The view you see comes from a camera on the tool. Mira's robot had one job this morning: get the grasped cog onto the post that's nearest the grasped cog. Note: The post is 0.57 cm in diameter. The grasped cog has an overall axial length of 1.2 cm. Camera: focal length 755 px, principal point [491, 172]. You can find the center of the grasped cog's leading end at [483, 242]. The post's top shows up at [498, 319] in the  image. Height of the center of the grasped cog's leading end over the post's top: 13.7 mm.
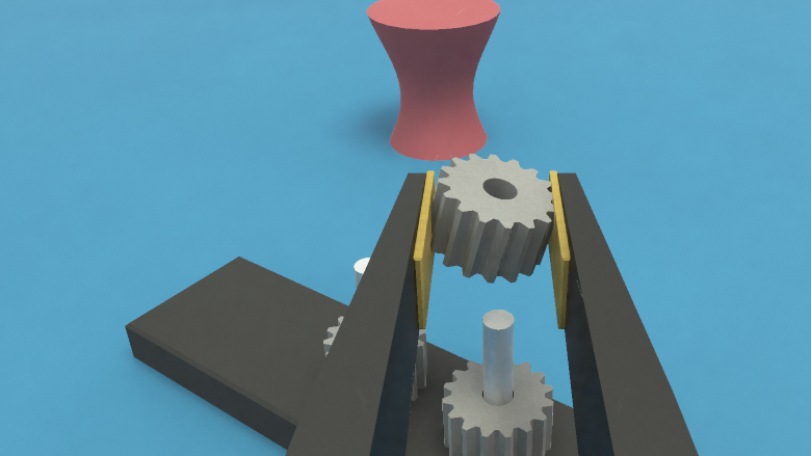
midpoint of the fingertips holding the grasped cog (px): [491, 202]
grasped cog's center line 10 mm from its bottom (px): [497, 197]
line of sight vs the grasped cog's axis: 53°
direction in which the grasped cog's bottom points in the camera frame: [-0.24, 0.82, 0.53]
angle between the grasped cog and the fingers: 85°
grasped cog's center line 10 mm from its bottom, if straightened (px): [483, 193]
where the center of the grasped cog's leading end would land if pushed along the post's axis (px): [484, 302]
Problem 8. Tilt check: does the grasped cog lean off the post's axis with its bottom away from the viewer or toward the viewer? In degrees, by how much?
5° away
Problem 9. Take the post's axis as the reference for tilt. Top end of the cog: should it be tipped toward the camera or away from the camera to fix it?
away
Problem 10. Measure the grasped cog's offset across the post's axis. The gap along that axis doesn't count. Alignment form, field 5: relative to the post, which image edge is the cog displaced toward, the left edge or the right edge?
Left edge
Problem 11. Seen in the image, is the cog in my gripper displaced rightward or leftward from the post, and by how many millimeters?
Leftward, 2.6 mm
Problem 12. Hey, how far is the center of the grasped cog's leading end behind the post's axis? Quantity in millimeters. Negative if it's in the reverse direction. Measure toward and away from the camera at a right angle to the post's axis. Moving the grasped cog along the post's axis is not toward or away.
4.8
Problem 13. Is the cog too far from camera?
Yes
